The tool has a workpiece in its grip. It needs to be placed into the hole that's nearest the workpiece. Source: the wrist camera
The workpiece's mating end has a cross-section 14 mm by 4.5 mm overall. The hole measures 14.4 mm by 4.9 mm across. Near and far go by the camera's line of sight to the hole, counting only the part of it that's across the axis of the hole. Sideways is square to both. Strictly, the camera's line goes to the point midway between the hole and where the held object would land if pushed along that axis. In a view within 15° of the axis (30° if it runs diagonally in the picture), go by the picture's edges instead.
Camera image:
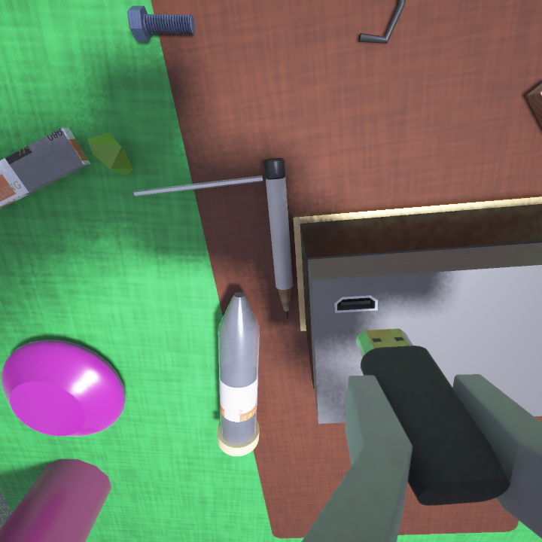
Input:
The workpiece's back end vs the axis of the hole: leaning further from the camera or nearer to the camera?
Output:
Further

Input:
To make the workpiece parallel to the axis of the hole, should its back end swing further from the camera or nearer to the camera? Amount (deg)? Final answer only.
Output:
9° nearer

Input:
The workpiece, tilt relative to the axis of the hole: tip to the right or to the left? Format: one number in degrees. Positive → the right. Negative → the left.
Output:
-1

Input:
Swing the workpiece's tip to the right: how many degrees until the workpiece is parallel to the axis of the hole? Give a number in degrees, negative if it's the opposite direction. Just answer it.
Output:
1

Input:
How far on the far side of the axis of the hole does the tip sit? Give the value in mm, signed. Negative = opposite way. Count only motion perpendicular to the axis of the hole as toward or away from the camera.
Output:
-6

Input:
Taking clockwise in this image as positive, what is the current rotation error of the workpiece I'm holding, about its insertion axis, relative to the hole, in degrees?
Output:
+5°

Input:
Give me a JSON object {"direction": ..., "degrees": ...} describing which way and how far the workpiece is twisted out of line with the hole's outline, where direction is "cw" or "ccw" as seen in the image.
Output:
{"direction": "cw", "degrees": 5}

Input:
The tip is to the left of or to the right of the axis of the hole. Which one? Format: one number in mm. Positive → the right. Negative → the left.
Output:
3
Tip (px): [380, 334]
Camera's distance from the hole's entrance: 12.3 cm
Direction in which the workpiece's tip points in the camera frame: [-0.06, -0.52, 0.85]
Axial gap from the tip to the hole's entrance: 30 mm
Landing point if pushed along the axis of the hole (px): [357, 287]
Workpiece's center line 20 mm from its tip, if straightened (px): [406, 387]
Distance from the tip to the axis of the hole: 7 mm
